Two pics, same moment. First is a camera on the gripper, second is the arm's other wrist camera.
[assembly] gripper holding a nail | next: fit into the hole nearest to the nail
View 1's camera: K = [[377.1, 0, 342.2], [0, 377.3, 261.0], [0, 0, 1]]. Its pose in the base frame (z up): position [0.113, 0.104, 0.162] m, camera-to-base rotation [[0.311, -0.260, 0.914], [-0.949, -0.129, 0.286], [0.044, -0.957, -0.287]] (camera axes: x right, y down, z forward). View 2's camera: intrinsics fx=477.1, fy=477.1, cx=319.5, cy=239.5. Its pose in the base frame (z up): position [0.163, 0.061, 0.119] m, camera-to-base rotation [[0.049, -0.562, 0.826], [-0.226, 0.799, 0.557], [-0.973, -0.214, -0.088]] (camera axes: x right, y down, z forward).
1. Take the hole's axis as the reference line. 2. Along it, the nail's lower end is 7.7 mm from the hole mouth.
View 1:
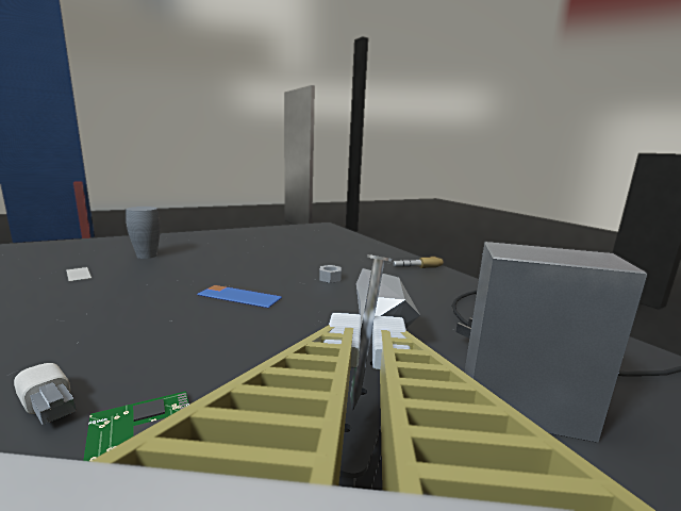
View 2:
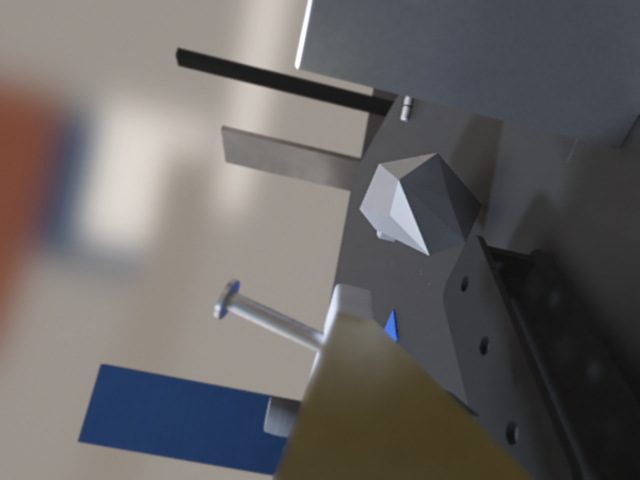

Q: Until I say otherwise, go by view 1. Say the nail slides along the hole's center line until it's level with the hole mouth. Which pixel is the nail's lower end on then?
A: (351, 428)

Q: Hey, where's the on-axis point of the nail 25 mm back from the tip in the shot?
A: (364, 339)

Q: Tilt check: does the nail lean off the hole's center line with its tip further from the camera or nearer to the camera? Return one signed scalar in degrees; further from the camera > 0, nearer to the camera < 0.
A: -15.4

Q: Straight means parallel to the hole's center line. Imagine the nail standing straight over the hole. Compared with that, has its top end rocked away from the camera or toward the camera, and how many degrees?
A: Away from the camera, 15.4 degrees.

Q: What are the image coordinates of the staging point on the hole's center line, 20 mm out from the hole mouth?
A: (347, 378)

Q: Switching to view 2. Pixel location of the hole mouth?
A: (511, 432)

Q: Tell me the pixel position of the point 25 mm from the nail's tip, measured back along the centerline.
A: (357, 359)

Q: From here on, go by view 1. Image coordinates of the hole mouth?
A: (345, 427)

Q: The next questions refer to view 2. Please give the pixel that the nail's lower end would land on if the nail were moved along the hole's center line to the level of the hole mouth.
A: (516, 424)

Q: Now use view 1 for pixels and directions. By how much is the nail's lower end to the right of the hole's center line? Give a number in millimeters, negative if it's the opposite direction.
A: +2.2

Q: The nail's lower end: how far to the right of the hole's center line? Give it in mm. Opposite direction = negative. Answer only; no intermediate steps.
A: +2.2

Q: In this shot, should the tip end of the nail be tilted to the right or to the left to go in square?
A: It should be tilted to the right.

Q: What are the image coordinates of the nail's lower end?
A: (352, 410)

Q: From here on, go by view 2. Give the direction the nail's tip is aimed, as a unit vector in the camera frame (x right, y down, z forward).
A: [0.91, 0.40, -0.13]

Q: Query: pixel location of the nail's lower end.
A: (478, 416)

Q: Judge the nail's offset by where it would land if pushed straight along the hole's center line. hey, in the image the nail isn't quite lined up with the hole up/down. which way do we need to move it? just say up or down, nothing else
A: down

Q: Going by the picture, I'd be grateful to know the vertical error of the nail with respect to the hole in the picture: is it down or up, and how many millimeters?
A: Up, 1.7 mm
